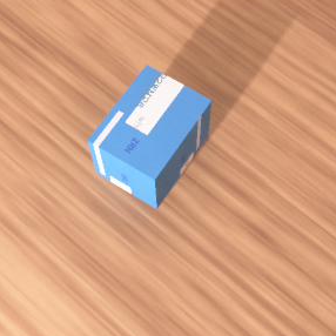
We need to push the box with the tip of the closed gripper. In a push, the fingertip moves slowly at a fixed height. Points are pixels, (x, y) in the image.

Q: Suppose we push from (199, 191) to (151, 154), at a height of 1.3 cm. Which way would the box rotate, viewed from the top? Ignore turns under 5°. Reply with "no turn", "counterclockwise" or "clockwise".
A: clockwise
